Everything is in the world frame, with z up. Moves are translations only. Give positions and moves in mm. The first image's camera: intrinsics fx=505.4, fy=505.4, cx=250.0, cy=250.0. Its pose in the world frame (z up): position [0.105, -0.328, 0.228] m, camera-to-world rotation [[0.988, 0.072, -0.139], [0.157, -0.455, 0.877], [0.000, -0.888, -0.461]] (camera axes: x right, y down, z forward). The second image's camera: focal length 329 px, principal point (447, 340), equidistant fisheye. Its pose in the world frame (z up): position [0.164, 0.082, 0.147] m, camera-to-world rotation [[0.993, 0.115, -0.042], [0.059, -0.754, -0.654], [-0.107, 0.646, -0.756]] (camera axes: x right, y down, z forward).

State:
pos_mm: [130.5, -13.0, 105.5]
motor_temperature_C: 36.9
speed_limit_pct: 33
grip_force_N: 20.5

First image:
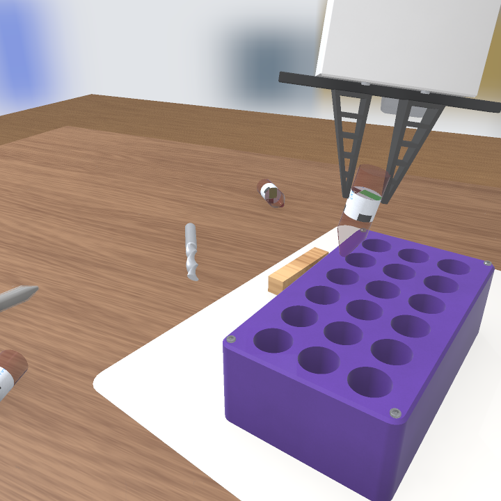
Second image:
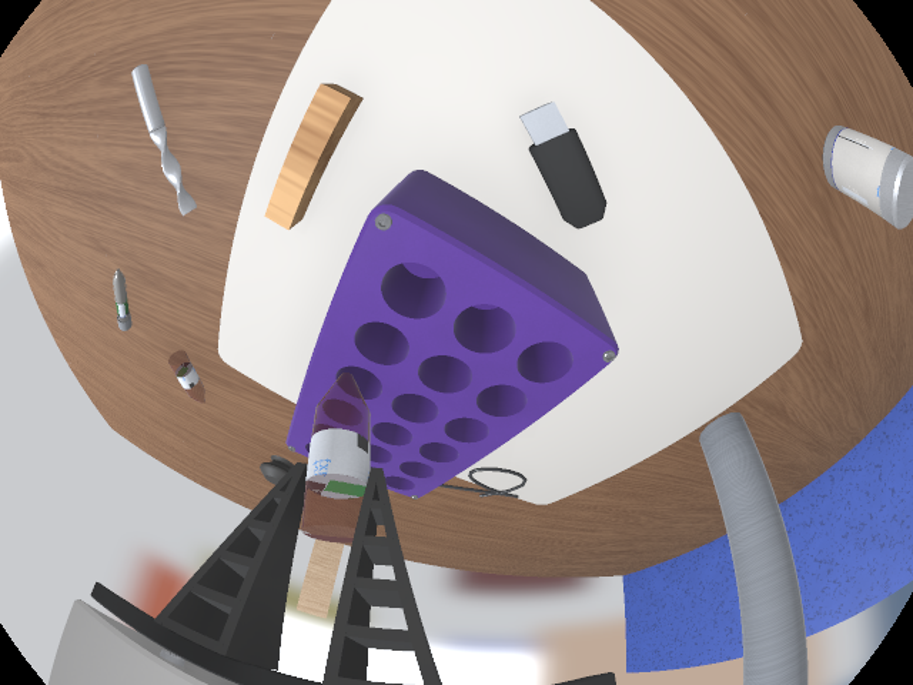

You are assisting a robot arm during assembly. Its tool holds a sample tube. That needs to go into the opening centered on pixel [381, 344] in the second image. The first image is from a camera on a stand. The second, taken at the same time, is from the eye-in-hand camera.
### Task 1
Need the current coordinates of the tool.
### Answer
[130.5, -13.0, 105.5]
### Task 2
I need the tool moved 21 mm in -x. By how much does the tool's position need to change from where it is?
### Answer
[-21.0, 0.0, 0.0]
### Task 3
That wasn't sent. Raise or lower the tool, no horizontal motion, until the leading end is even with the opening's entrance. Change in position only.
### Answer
[0.0, 0.0, -8.9]
